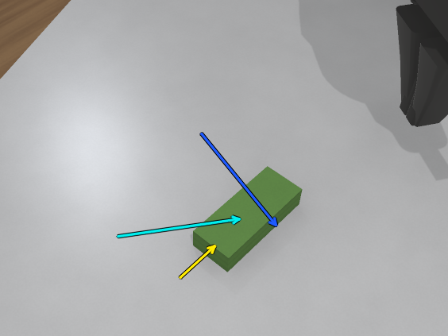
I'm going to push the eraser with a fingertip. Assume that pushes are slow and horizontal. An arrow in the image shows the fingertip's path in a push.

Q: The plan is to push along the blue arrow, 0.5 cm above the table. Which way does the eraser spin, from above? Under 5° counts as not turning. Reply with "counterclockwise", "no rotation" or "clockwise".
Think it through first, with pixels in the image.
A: The push goes from (201, 133) to (276, 225).
In the image, it goes mostly down.
The center of mass is at (248, 217).
The push's line passes right of the center of mass.
Pushing down, right of the center of mass, turns it clockwise.
Answer: clockwise
